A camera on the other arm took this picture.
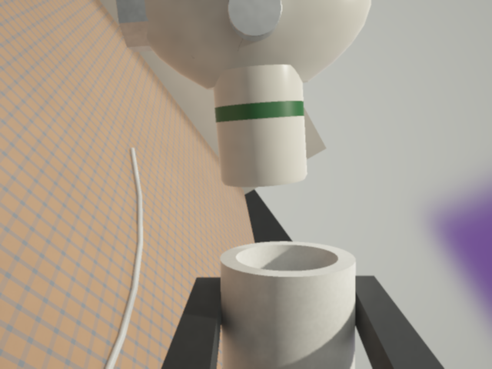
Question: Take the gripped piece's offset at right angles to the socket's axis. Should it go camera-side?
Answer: Yes.
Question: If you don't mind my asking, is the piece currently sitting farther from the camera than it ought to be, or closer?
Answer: farther
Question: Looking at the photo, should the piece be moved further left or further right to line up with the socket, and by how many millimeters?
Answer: Further right, 5.0 mm
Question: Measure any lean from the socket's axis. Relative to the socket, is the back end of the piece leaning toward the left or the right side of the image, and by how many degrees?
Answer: Toward the left side, 3 degrees
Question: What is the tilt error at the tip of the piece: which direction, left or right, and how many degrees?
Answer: Right, 3°
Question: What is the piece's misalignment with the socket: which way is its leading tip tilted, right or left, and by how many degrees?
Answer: Right, 3 degrees
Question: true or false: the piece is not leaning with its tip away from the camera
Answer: false
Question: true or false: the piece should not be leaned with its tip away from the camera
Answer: true
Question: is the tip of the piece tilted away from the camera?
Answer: yes
